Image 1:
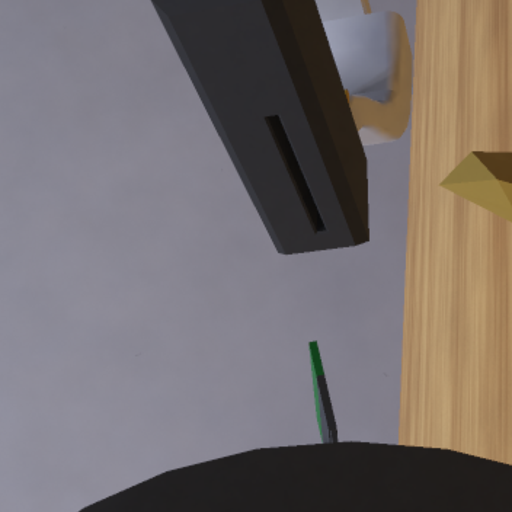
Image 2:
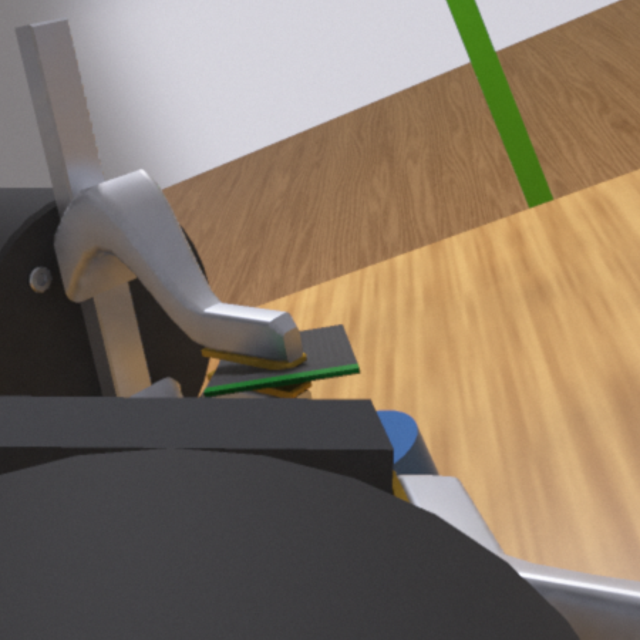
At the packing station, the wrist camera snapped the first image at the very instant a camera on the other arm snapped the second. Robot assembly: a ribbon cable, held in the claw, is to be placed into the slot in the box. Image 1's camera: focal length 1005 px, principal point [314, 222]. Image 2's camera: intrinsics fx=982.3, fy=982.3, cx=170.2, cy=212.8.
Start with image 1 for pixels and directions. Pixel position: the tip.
[316, 382]

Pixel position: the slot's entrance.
[299, 179]

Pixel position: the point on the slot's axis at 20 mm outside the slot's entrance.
[296, 320]

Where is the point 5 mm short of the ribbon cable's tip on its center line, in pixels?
[325, 422]

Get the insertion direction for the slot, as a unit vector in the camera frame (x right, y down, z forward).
[0.01, -0.82, 0.57]

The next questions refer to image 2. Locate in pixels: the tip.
[281, 383]

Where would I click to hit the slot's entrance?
[225, 449]

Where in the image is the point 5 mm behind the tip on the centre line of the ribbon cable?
[281, 377]

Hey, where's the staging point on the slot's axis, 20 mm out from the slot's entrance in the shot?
[220, 390]

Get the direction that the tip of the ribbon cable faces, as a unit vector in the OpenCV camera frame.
[-0.13, 0.01, -0.99]

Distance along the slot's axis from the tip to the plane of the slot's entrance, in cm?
2.34 cm

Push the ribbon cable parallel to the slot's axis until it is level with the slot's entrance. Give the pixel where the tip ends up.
[297, 451]

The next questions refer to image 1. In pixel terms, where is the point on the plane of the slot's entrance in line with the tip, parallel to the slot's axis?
[317, 220]

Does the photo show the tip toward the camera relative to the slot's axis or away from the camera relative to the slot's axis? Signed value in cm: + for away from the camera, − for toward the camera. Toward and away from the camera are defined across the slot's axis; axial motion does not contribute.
0.90

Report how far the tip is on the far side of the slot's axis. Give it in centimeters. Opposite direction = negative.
0.90

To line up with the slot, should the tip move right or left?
left

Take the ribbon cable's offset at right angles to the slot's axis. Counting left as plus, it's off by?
-2.4 mm

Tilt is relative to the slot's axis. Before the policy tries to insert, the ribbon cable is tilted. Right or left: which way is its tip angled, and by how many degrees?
Left, 12 degrees

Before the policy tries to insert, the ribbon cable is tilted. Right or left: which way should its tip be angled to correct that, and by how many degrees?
Right, 12 degrees

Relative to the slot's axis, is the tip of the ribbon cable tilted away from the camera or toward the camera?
toward

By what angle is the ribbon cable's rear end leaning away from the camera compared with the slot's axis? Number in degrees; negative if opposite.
3

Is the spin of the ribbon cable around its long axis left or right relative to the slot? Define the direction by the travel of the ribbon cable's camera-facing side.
right

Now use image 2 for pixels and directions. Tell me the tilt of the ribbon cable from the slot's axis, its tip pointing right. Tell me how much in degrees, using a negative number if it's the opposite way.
-4

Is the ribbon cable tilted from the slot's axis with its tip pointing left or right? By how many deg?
4° left
